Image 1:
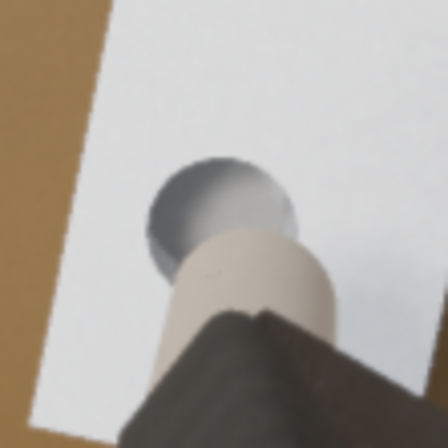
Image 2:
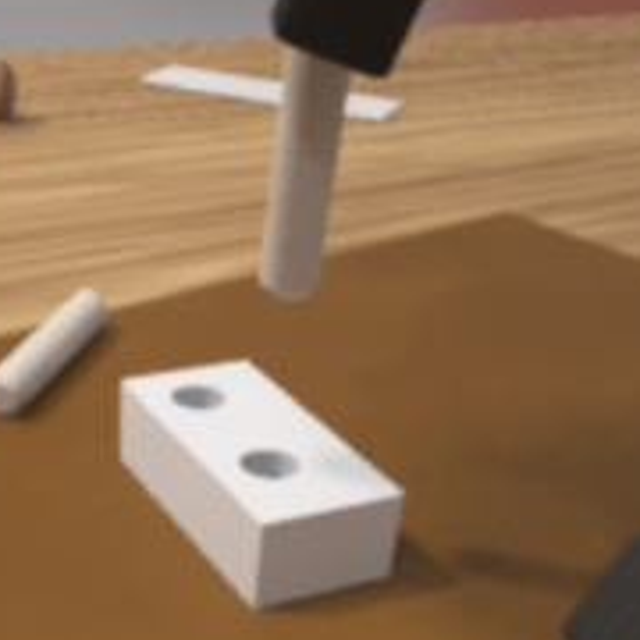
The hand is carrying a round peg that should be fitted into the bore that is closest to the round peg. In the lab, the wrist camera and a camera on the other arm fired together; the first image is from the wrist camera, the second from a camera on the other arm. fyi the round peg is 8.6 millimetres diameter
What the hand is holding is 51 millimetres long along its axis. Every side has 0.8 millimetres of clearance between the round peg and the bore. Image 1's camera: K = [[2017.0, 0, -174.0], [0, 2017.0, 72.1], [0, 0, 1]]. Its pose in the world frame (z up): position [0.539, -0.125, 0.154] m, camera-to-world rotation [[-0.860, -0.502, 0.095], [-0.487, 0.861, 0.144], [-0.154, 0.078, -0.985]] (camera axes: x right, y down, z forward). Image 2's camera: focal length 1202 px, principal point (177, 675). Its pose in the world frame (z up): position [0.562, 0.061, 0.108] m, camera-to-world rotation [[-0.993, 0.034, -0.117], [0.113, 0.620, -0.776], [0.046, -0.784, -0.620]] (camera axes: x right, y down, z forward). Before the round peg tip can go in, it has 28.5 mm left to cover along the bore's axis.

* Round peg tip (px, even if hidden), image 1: (254, 297)
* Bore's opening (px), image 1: (221, 231)
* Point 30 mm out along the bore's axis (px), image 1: (243, 319)
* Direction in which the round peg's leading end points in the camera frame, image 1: [0.24, -0.23, 0.94]
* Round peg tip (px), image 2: (287, 287)
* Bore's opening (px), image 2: (269, 463)
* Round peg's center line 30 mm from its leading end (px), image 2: (316, 77)
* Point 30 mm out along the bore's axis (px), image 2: (289, 280)
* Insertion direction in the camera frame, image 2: [-0.05, 0.78, 0.62]
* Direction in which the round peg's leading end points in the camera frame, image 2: [-0.06, 0.66, 0.75]
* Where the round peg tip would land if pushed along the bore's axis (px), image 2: (269, 460)
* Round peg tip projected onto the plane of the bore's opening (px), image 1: (231, 218)
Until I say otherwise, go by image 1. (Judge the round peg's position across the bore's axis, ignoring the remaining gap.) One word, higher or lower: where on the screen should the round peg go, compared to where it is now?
lower
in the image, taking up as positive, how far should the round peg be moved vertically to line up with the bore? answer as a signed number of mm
-0.9 mm
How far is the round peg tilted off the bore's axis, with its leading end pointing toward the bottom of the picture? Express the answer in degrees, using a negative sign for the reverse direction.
-9
